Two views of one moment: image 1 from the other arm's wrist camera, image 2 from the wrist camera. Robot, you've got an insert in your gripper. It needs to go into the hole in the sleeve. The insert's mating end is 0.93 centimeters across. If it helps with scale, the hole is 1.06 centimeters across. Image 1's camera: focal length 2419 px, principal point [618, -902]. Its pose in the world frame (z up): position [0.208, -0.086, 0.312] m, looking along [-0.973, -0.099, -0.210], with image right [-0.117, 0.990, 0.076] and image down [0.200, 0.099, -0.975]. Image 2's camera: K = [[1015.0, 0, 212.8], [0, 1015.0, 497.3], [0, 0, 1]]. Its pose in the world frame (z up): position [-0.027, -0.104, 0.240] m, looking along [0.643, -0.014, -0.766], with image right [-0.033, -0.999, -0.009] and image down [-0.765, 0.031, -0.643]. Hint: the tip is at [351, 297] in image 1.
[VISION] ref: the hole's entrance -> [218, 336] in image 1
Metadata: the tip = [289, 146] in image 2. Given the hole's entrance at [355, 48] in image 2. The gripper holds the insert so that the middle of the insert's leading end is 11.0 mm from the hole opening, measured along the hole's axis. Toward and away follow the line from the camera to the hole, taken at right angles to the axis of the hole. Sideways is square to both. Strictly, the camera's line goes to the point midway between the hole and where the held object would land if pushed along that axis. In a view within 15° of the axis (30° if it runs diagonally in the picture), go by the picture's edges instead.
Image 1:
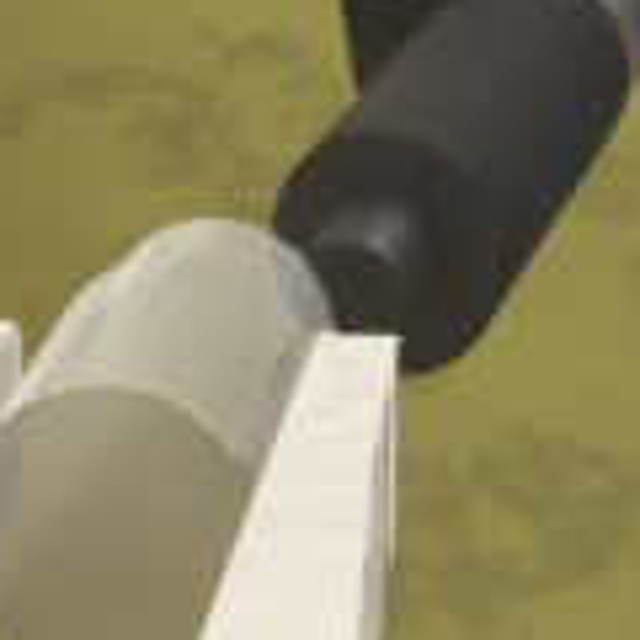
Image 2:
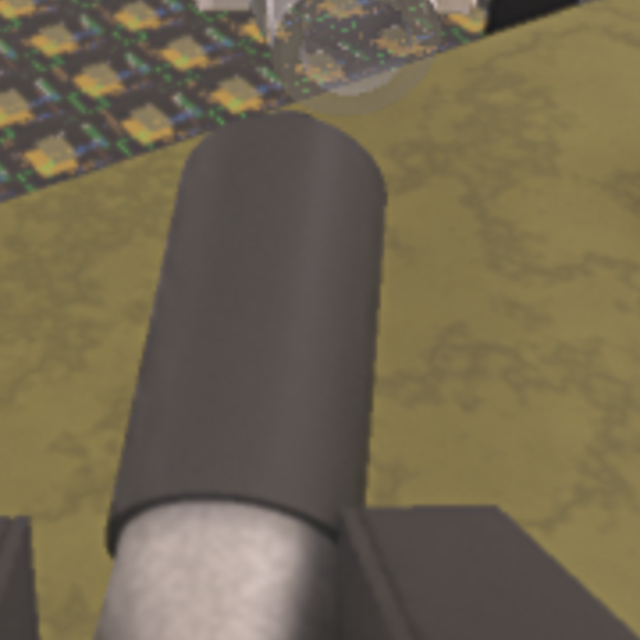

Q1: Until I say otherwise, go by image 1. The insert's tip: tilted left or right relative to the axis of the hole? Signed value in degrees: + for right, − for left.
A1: -9
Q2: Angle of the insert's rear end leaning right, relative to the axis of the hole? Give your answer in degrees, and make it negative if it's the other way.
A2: 9
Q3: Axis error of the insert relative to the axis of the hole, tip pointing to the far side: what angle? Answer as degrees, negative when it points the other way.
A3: 5
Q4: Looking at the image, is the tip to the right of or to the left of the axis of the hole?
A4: right
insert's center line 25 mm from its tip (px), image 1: [464, 150]
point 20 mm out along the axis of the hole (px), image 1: [287, 202]
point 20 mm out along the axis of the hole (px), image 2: [379, 202]
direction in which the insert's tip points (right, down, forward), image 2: [0.13, -0.86, 0.49]
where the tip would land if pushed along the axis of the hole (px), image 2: [281, 66]
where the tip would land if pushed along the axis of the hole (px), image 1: [317, 377]
